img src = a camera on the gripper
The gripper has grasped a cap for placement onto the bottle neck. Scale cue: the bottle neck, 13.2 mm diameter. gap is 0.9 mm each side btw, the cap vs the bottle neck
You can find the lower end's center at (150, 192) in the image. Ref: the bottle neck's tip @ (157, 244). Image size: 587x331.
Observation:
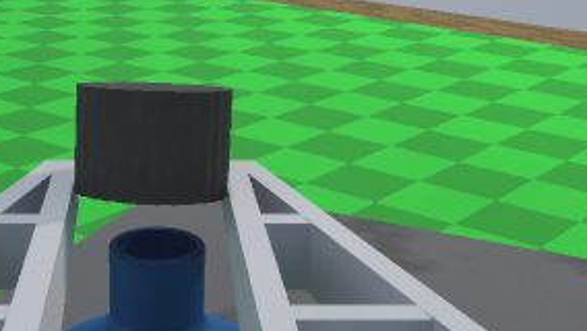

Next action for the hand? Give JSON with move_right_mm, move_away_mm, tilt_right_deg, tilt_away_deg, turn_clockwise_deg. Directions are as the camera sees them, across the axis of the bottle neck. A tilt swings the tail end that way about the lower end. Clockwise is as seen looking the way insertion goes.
{"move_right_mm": 0.9, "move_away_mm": -1.1, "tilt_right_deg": -2, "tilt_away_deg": -12, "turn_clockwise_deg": 0}

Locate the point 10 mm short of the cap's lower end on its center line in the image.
(153, 119)

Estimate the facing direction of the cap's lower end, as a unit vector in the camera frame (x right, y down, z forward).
[-0.04, 0.99, 0.15]

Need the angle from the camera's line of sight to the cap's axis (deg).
81

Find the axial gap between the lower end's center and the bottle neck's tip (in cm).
0.70

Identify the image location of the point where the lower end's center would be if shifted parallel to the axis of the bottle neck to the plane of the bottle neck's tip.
(150, 240)

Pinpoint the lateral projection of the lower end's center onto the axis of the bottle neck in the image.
(157, 195)
